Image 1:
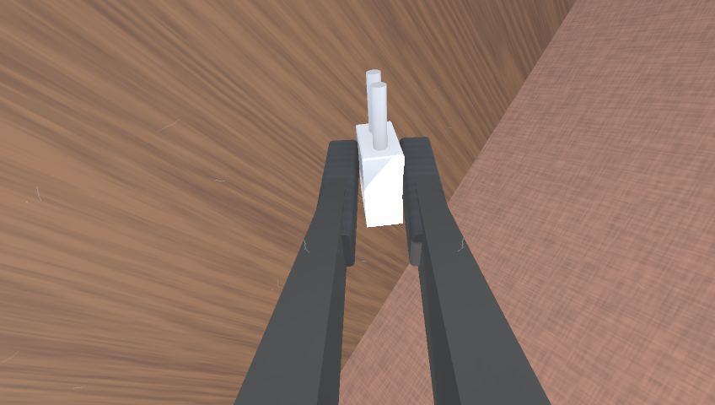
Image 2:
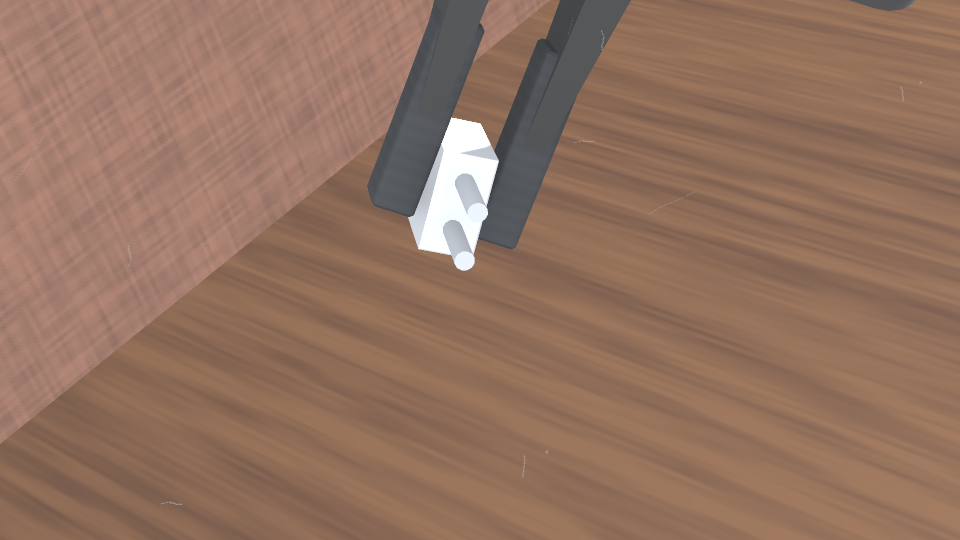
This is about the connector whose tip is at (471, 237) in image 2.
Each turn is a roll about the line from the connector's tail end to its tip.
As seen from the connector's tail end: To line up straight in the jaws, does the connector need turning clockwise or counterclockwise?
counterclockwise
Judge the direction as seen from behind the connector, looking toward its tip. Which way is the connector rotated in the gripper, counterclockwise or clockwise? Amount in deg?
clockwise, 7 degrees
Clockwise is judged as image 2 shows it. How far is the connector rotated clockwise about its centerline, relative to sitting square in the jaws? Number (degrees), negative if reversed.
-7
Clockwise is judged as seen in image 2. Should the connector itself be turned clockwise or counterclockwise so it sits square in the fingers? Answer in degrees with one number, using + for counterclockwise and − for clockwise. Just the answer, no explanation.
-7
